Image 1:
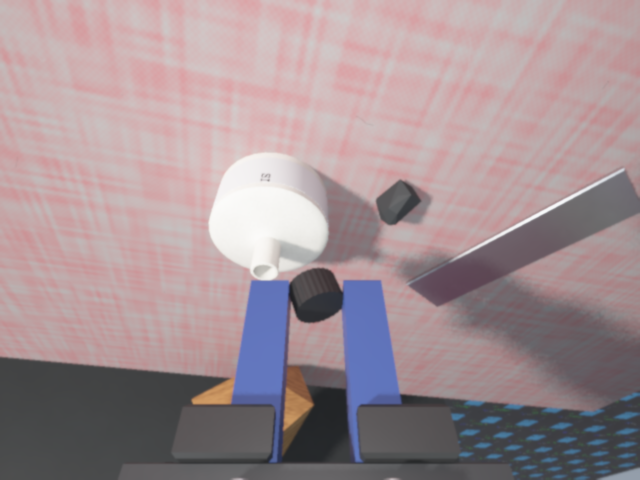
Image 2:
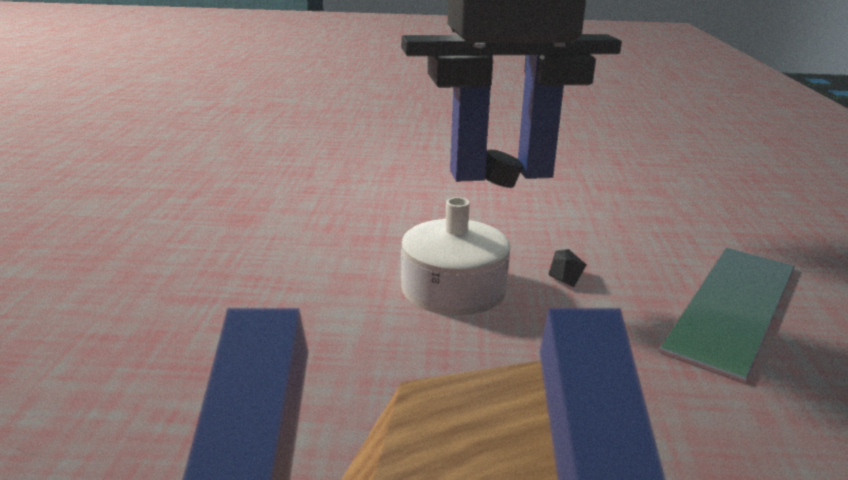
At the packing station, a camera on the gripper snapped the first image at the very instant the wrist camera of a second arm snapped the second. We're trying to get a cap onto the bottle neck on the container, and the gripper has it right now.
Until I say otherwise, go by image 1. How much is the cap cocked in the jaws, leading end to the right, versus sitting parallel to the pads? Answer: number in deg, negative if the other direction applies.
-19
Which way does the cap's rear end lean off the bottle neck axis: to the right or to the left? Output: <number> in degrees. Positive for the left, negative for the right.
-19
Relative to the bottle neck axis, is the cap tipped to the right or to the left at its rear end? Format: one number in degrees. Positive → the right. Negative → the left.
19
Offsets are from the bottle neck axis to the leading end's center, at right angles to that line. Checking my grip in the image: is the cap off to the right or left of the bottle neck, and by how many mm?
Right, 18 mm
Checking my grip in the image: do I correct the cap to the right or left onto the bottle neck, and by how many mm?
Left, 18 mm
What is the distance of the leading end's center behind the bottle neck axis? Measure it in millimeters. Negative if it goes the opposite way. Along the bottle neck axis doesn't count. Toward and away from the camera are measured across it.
-6
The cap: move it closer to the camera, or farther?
Farther
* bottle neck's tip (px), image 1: [264, 272]
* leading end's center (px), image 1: [311, 284]
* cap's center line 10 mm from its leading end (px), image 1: [320, 305]
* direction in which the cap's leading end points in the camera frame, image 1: [-0.32, -0.69, 0.65]
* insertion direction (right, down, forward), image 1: [0.00, -0.71, 0.70]
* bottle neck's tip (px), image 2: [458, 201]
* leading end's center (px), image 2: [496, 179]
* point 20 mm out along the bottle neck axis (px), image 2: [460, 161]
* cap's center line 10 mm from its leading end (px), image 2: [504, 159]
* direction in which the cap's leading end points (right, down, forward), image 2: [-0.34, 0.86, 0.39]
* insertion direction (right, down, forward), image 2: [-0.02, 0.90, 0.44]
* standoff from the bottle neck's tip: 9 mm
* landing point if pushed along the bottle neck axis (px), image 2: [495, 196]
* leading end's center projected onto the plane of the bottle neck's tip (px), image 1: [311, 265]
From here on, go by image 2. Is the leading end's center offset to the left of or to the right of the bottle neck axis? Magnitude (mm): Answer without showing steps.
17 mm right
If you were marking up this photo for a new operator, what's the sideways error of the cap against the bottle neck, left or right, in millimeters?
Right, 17 mm
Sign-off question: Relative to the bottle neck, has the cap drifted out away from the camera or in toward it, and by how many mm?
Out away from the camera, 9 mm
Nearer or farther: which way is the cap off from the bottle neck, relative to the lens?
Farther
